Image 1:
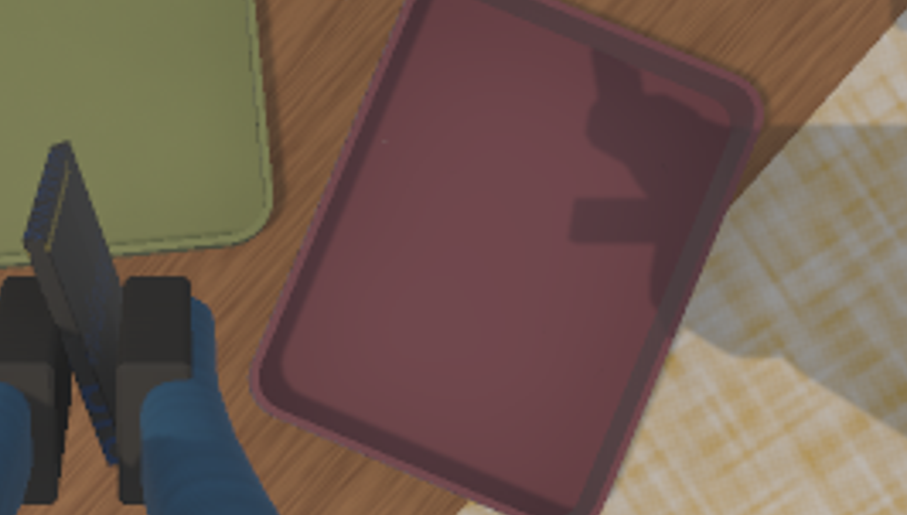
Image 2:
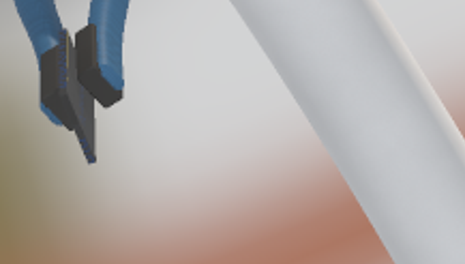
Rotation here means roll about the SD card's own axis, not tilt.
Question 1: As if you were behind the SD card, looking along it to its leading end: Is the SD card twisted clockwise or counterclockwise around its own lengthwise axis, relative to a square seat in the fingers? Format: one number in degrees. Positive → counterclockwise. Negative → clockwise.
18

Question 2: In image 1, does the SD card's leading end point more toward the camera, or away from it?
away

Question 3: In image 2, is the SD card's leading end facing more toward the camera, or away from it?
toward

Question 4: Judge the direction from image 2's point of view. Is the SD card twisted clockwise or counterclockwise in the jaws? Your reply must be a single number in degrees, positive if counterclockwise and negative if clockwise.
-18

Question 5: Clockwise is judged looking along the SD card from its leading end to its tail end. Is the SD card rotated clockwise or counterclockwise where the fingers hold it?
clockwise
